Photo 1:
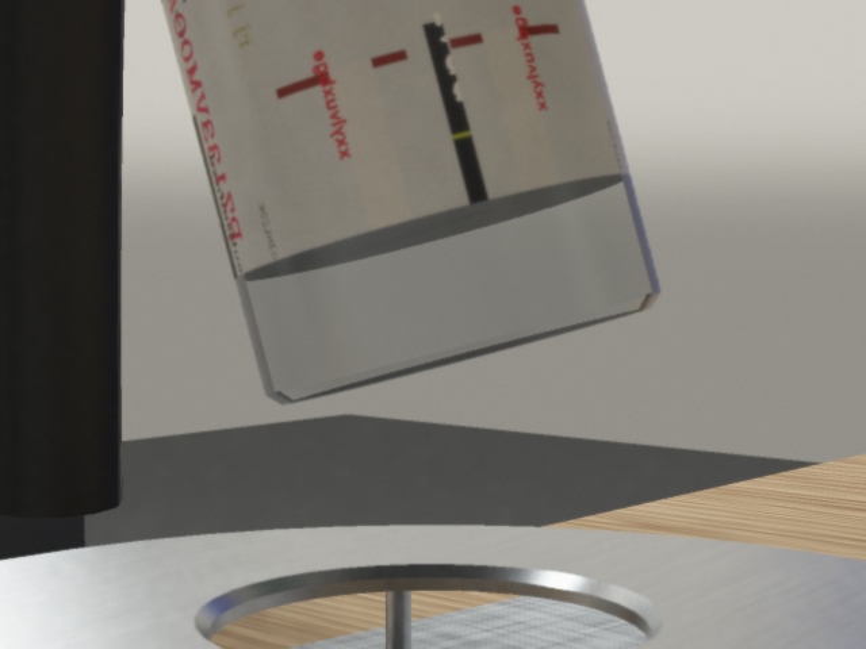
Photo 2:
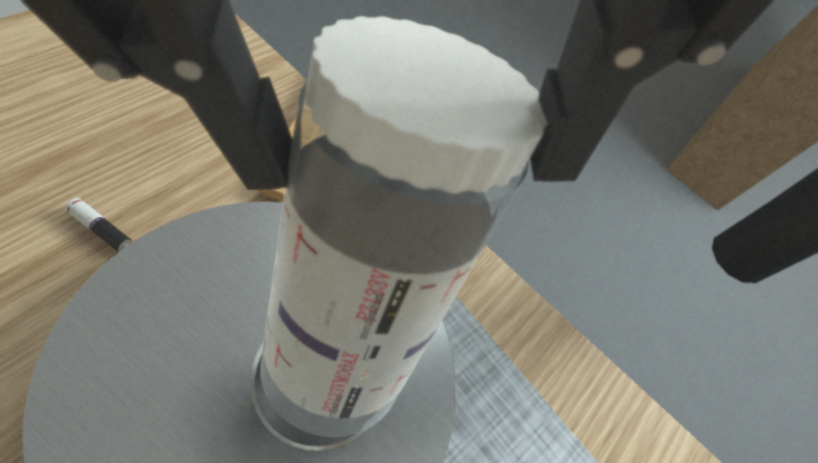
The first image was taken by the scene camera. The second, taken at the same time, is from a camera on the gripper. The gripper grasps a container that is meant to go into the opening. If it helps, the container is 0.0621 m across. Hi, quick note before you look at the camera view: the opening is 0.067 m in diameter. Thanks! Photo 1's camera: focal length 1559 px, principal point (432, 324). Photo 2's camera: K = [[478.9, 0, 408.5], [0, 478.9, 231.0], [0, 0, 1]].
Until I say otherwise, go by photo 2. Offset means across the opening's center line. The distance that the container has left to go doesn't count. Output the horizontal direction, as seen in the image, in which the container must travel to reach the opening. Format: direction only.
left

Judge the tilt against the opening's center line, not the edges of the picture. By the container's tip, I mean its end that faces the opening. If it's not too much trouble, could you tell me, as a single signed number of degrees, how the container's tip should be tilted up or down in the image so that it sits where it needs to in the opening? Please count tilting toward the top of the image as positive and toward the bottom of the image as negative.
+15°

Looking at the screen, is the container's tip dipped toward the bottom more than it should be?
Yes

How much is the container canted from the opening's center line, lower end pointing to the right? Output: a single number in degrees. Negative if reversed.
-4

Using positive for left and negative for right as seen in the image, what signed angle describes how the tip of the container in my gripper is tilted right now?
4°

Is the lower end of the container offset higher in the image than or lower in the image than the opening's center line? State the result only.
lower
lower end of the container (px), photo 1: (466, 355)
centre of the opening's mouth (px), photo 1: (429, 612)
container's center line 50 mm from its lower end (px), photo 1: (382, 39)
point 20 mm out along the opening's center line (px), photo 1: (429, 481)
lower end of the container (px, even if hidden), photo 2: (332, 368)
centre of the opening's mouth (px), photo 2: (321, 375)
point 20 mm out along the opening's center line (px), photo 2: (324, 366)
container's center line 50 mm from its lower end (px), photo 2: (355, 303)
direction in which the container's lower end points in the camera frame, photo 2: [-0.28, 0.68, 0.67]
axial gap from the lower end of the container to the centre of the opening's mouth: 39.0 mm
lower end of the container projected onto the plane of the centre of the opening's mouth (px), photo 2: (326, 387)
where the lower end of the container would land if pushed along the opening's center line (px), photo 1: (466, 607)
